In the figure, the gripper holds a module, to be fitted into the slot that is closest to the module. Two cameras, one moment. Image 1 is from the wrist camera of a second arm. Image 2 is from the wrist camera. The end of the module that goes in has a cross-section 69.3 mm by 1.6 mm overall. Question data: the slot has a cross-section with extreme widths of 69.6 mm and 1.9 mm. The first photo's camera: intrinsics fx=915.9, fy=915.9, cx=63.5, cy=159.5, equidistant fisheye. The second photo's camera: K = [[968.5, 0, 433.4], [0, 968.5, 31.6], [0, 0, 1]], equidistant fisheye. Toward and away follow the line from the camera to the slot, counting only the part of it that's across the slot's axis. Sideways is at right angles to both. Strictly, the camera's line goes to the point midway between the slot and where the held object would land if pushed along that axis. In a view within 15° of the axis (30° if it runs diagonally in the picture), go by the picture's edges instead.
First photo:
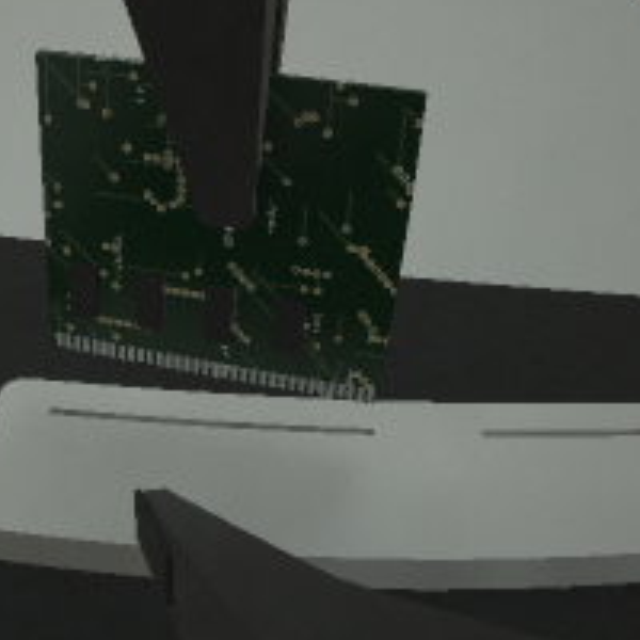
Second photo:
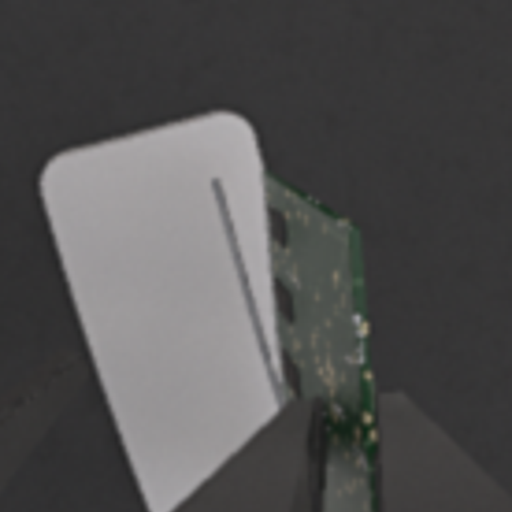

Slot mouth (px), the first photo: (211, 423)
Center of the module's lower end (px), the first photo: (209, 374)
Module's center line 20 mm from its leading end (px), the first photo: (214, 294)
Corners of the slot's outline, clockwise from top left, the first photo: (55, 408), (368, 428), (369, 434), (53, 414)
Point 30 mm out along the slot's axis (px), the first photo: (220, 309)
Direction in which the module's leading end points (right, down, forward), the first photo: [0.04, 0.90, 0.44]
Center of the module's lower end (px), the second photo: (279, 341)
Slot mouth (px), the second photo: (260, 334)
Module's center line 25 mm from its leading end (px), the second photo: (307, 380)
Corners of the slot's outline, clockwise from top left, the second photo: (211, 184), (220, 182), (307, 469), (299, 472)
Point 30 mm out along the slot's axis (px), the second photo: (287, 379)
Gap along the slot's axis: 11.7 mm
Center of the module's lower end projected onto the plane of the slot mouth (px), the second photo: (269, 325)
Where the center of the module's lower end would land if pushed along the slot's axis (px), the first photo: (206, 415)
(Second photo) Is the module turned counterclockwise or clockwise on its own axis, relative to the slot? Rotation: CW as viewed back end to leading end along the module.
Clockwise
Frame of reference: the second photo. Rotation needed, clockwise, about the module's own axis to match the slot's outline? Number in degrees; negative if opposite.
-11
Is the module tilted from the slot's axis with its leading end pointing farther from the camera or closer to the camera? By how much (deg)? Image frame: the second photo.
0°
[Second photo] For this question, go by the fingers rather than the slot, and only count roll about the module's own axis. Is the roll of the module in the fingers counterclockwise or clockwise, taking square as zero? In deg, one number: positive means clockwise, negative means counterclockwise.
0
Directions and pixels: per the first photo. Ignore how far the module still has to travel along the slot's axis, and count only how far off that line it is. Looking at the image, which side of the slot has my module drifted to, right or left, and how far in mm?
Left, 1.3 mm
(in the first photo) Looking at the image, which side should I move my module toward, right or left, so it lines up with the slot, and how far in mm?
Right, 1.3 mm
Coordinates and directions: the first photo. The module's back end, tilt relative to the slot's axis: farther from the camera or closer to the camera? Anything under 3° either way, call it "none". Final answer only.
none
